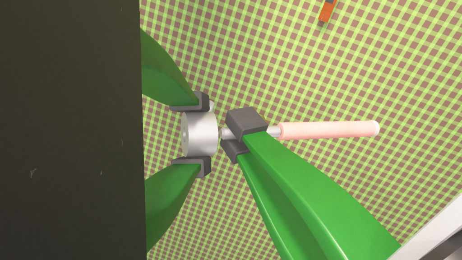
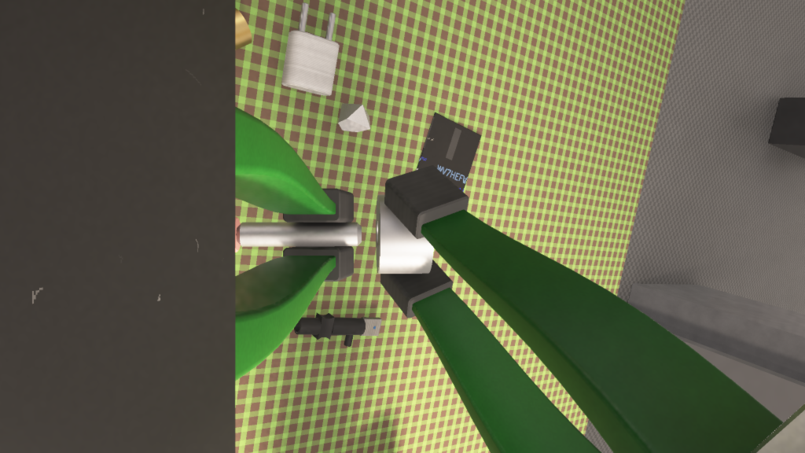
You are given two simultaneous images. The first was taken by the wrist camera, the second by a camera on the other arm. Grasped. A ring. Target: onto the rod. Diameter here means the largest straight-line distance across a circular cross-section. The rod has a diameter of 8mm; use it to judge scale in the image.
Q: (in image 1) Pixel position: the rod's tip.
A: (220, 133)
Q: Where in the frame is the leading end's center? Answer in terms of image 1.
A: (212, 133)
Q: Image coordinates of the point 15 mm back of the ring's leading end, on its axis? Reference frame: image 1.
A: (187, 134)
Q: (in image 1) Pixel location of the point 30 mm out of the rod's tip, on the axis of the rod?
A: (170, 134)
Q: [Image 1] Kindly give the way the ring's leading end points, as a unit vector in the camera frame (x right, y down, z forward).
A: [0.95, -0.03, 0.32]
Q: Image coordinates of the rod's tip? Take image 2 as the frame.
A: (361, 234)
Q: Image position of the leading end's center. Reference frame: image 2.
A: (377, 234)
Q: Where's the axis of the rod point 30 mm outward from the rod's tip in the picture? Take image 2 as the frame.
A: (450, 234)
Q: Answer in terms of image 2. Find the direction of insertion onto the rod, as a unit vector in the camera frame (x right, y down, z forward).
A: [-1.00, 0.00, -0.10]
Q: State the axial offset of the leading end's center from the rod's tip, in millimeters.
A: 5.3 mm
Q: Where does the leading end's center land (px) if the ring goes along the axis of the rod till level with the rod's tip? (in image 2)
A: (361, 234)
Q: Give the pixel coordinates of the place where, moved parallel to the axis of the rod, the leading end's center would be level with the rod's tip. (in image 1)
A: (220, 133)
